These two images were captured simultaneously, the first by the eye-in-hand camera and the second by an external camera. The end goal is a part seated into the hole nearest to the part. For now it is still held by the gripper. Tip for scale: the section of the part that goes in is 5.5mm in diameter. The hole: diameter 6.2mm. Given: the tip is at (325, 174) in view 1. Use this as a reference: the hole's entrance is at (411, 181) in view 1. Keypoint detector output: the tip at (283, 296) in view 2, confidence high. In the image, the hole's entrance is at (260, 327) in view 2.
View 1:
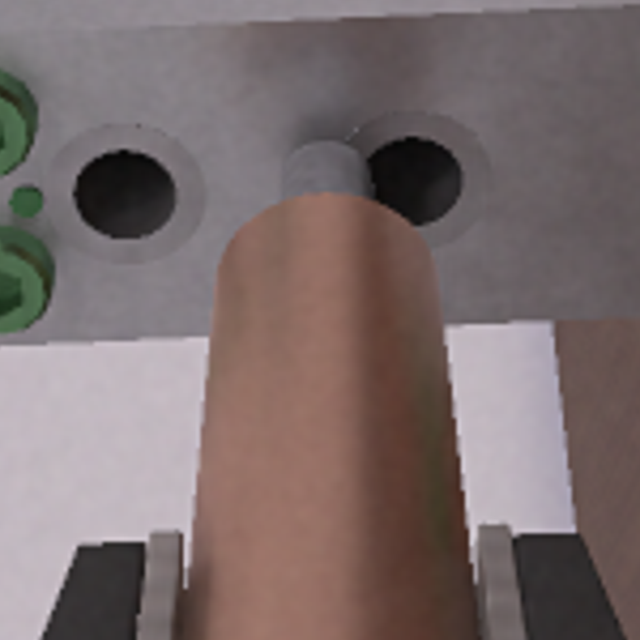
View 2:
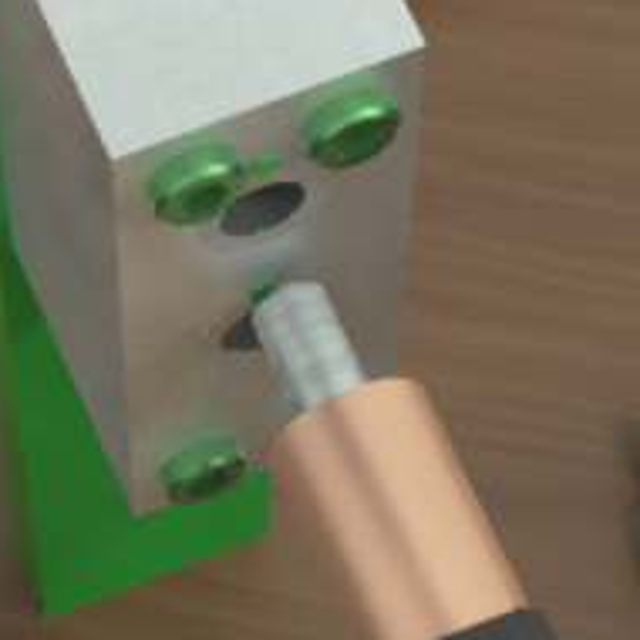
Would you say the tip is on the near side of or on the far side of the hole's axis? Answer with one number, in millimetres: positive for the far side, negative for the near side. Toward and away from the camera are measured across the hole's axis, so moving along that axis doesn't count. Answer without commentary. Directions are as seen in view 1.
-1.4
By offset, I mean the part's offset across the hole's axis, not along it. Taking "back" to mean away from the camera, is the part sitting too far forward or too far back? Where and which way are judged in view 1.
too far forward
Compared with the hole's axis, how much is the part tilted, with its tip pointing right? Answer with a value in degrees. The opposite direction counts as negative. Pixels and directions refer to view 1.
0
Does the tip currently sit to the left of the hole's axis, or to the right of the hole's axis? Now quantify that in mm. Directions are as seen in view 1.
Left, 5.1 mm
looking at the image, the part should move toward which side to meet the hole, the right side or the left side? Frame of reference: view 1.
the right side
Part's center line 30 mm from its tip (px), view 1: (330, 576)
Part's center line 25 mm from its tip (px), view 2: (427, 600)
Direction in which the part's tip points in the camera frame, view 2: [-0.39, -0.86, 0.33]
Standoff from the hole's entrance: 0.8 mm
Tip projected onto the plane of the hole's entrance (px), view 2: (278, 287)
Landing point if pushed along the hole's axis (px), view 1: (325, 166)
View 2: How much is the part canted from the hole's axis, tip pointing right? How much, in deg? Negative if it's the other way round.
0
